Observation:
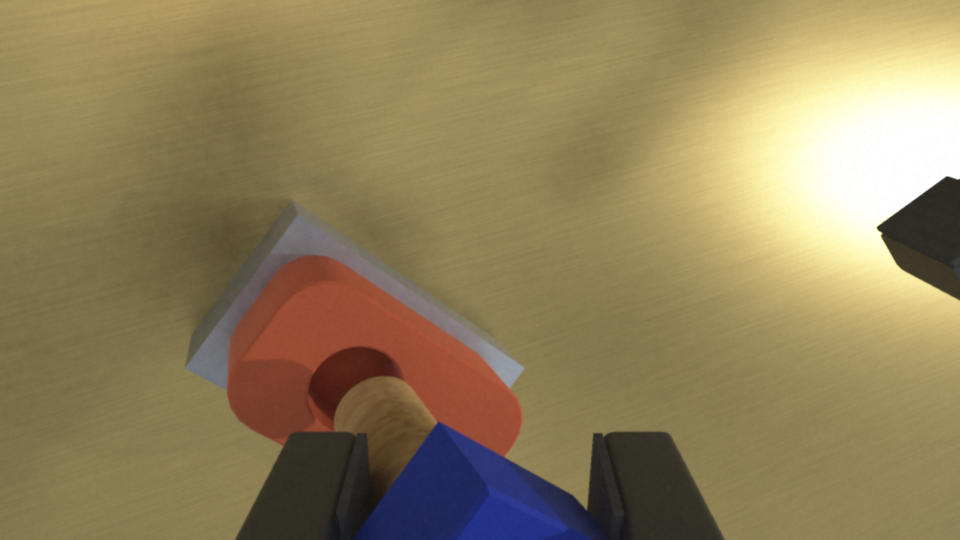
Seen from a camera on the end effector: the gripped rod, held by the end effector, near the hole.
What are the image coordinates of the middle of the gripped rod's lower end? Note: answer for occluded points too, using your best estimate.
(374, 411)
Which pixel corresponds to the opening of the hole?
(356, 391)
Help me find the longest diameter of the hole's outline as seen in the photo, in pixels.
96 px
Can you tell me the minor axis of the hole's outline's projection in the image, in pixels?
84 px
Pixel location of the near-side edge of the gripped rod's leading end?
(364, 385)
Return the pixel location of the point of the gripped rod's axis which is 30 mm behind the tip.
(440, 520)
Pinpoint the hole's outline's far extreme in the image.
(371, 430)
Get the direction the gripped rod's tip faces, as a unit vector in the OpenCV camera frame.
[-0.41, -0.28, 0.87]
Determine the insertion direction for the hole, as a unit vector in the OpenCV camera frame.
[-0.32, -0.25, 0.91]
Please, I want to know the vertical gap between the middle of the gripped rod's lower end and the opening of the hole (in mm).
7.3 mm
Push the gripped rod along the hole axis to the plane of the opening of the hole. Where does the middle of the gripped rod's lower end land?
(367, 393)
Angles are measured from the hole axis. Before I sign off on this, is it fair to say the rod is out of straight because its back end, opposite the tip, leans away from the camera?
Yes
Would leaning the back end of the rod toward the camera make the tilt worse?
No
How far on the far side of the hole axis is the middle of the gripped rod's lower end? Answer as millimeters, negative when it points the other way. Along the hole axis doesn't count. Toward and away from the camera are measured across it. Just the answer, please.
1.1
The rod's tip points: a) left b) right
a
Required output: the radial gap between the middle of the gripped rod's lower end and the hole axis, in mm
2.0 mm
